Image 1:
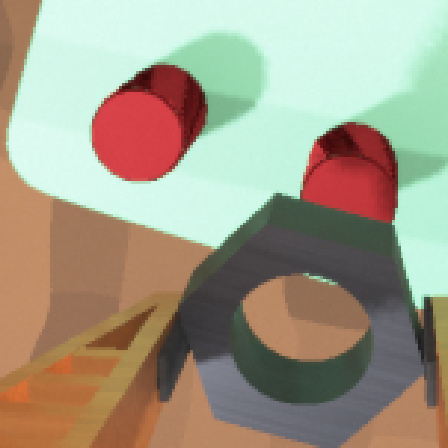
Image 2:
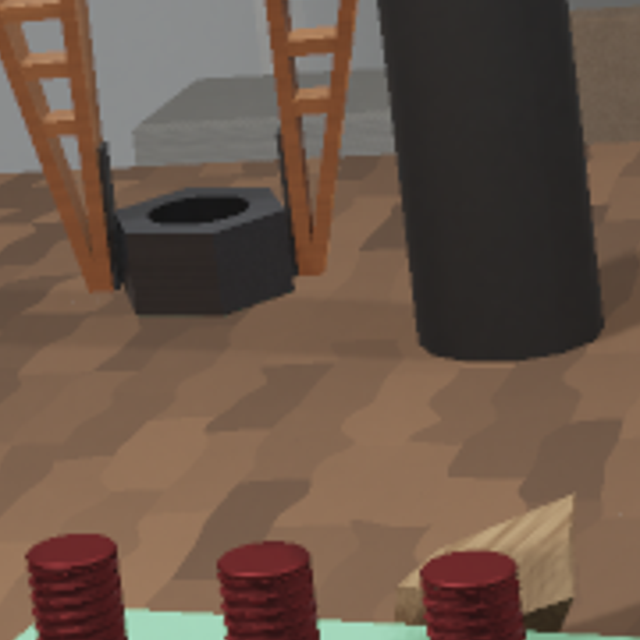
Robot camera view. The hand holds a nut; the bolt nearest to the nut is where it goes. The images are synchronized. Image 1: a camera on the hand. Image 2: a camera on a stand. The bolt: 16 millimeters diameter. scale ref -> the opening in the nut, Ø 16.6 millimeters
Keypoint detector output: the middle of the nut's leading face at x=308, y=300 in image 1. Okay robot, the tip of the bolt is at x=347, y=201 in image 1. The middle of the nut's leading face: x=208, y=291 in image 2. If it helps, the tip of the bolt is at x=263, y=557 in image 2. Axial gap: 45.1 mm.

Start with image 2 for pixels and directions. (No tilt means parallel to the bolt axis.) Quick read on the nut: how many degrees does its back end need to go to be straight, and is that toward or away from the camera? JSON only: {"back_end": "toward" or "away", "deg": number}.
{"back_end": "away", "deg": 2}

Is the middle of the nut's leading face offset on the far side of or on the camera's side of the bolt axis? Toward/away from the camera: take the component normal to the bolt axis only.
Camera's side

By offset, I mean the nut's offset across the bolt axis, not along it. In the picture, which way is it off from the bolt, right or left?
left

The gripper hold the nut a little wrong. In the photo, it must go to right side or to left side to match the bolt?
Right side
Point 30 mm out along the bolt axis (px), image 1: x=340, y=255
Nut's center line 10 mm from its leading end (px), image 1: x=303, y=330
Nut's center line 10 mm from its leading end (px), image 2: x=201, y=231
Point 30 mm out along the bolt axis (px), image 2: x=242, y=377
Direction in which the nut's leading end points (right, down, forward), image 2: [0.12, 0.99, 0.11]
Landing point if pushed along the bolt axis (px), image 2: x=240, y=562
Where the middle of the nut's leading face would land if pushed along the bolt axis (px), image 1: x=325, y=211

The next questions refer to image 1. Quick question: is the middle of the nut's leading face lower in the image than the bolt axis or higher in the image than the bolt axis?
Lower
